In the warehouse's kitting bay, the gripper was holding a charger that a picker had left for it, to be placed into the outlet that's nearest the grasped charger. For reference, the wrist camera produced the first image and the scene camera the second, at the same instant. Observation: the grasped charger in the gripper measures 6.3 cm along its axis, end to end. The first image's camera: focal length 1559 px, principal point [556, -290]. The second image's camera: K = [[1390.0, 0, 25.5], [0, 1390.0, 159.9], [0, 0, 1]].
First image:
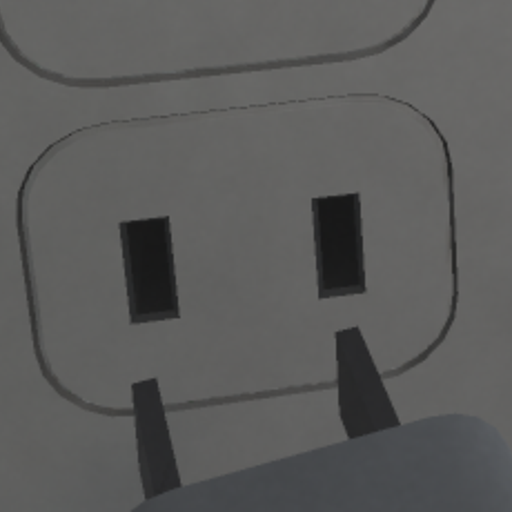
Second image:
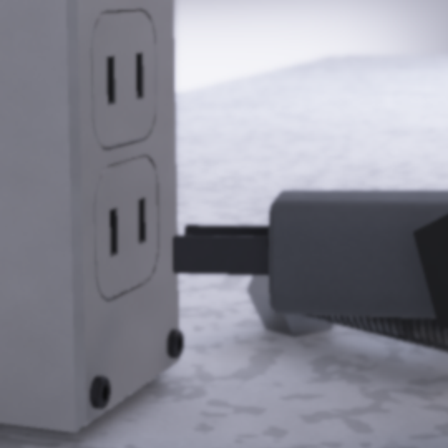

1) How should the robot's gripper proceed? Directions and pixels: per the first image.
Swing the charger's rear end 11.4° left, pivoting on its leading end. Move the charger 3.3 mm towards the camera. Then push it straight in.
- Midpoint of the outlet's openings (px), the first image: [245, 258]
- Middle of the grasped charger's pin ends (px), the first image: [249, 392]
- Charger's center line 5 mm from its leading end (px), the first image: [265, 445]
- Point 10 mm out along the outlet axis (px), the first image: [244, 356]
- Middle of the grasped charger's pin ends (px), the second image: [178, 248]
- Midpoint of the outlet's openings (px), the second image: [128, 226]
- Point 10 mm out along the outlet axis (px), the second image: [182, 229]
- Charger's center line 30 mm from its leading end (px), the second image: [359, 251]
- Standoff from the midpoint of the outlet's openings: 9.3 mm
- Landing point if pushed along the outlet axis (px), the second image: [128, 245]
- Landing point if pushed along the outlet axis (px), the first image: [249, 299]

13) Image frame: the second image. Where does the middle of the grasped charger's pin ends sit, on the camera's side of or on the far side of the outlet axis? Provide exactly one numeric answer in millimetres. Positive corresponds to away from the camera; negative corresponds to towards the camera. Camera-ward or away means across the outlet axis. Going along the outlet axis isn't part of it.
0.6

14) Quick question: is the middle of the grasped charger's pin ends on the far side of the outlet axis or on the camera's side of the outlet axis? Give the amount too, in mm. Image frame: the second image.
Far side, 0.6 mm
